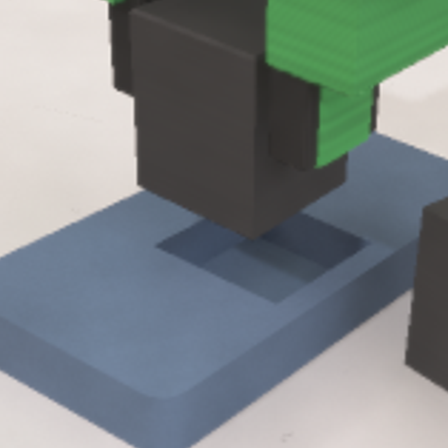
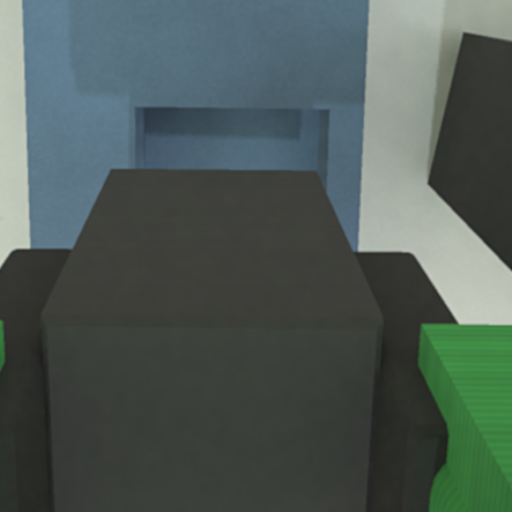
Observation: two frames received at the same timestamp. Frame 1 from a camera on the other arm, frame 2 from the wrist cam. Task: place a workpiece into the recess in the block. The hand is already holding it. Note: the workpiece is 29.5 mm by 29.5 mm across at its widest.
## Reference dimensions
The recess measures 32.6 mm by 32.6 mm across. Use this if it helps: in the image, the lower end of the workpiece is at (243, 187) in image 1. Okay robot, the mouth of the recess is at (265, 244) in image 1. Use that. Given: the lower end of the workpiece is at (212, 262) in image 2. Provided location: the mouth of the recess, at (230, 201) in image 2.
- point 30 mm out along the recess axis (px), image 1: (270, 113)
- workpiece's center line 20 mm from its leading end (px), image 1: (244, 97)
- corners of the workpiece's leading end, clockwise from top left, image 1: (142, 188), (236, 139), (341, 185), (252, 240)
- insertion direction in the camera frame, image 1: [-0.11, 0.83, 0.55]
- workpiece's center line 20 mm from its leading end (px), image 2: (211, 346)
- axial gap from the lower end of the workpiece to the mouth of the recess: 14.2 mm
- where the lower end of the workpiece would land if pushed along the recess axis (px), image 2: (214, 224)
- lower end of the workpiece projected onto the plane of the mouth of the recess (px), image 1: (242, 247)

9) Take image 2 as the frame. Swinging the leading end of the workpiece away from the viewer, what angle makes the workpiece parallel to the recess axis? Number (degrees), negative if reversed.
2

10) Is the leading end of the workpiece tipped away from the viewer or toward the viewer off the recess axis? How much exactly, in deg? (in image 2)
2° toward

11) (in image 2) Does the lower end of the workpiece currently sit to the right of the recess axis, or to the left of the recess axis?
left

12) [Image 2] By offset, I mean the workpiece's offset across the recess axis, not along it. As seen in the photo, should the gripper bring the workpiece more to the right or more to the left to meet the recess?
It should bring it more to the right.

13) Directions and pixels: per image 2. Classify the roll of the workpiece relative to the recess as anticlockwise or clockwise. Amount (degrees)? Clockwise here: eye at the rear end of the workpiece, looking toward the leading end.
0°

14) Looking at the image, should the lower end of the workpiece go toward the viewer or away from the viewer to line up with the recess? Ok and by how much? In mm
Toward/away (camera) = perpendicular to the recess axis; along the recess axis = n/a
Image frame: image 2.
4.2 mm toward

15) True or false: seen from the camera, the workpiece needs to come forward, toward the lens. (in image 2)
True

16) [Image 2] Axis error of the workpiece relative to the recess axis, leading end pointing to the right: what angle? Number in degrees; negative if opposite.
-1

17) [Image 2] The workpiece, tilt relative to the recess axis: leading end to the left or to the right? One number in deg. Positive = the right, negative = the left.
-1
